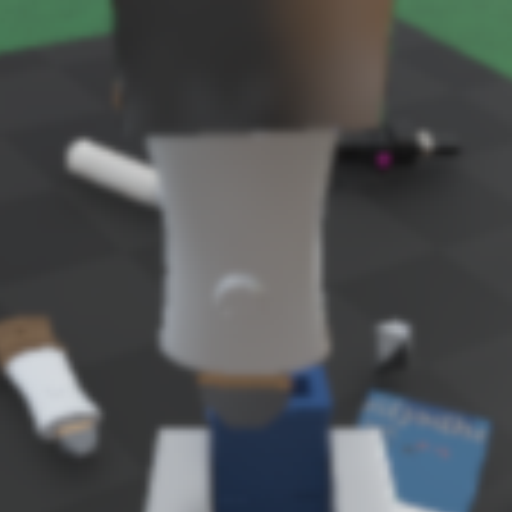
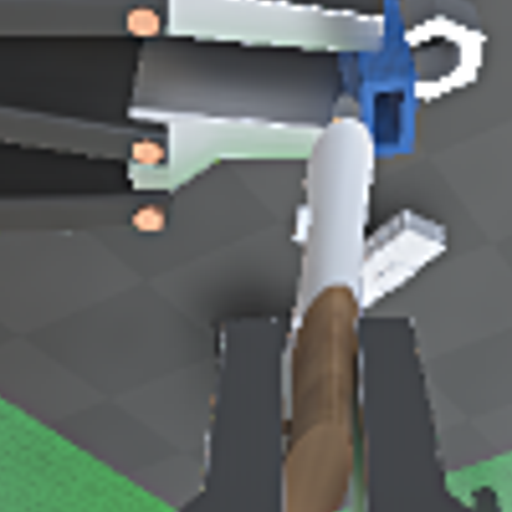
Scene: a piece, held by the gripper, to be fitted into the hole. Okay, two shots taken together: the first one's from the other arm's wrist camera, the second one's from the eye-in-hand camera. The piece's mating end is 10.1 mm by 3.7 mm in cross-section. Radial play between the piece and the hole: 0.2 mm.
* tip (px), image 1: [247, 422]

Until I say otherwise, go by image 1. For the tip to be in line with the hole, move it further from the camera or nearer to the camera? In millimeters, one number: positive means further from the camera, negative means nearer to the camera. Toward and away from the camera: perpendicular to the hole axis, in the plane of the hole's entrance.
7

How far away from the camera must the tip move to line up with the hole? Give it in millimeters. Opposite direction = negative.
7
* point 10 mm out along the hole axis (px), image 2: [398, 166]
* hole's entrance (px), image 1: [268, 388]
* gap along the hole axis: 0 mm
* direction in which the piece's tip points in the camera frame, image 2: [0.08, -0.73, 0.68]

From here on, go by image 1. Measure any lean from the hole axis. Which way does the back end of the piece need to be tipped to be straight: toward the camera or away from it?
The back end needs to be tipped away from the camera.

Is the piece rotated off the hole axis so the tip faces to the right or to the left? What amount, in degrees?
1° right

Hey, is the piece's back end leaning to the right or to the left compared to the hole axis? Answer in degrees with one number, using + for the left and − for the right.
1

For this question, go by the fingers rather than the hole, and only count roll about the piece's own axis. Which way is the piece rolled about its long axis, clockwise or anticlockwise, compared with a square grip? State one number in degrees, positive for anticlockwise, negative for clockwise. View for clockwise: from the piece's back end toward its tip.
-8
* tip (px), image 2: [344, 106]

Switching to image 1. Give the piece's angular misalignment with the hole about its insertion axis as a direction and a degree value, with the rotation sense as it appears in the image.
clockwise 9 deg

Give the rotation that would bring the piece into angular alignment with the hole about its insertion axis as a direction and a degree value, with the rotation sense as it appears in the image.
anticlockwise 9 deg
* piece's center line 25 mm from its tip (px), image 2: [334, 229]
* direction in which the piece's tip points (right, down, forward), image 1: [0.02, 0.65, 0.76]
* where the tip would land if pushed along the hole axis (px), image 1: [247, 424]
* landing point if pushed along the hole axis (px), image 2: [344, 105]
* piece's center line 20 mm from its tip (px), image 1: [244, 302]
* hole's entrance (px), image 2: [387, 118]
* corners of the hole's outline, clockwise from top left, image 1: [224, 380], [308, 375], [313, 396], [226, 401]

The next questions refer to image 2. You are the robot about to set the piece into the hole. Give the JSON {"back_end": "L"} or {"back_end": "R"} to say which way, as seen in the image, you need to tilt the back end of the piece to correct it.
{"back_end": "R"}
